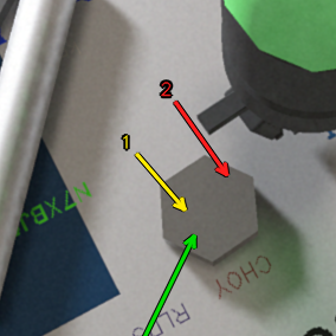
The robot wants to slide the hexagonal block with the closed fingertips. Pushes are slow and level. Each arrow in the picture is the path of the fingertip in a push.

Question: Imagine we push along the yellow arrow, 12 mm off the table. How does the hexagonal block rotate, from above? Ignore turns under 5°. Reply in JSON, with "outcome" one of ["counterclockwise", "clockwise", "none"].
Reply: {"outcome": "counterclockwise"}
